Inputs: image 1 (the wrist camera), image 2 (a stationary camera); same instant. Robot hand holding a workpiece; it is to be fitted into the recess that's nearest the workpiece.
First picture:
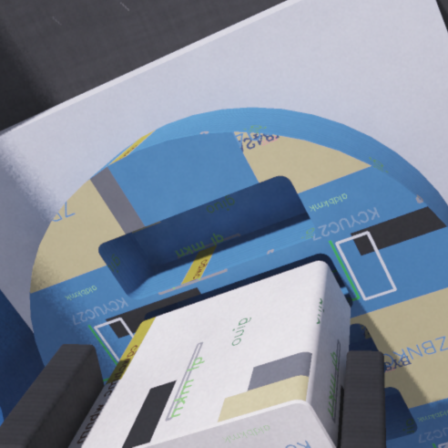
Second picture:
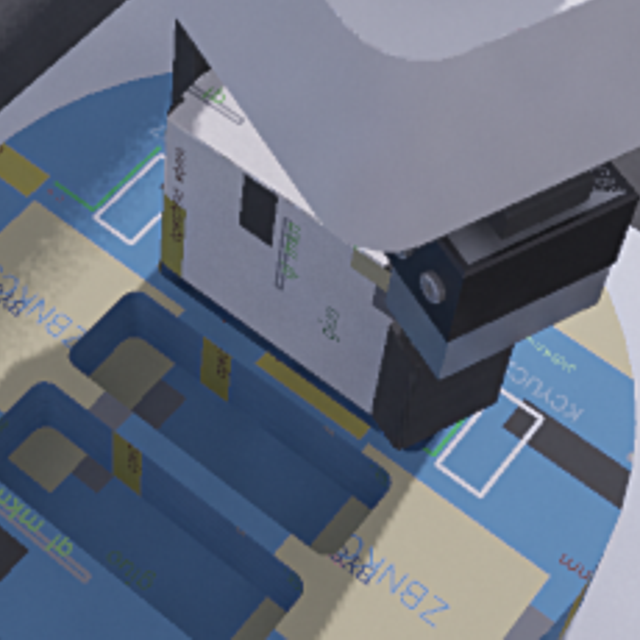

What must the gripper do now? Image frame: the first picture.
It's lined up and straight, so push it straight in.
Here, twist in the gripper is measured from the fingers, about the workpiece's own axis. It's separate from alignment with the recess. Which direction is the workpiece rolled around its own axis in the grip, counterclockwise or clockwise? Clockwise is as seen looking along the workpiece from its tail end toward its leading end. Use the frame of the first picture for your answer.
counterclockwise
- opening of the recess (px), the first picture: (246, 311)
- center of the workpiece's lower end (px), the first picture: (243, 318)
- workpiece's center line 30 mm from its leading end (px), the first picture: (212, 412)
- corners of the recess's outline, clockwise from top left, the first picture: (140, 315), (326, 250), (356, 307), (174, 365)
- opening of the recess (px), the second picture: (311, 323)
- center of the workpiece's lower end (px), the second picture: (313, 314)
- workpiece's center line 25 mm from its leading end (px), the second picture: (325, 236)
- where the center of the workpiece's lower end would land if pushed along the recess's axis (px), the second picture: (311, 322)
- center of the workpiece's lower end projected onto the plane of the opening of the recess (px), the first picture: (245, 311)
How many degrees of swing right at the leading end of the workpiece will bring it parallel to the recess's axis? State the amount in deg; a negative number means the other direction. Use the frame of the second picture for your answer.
0
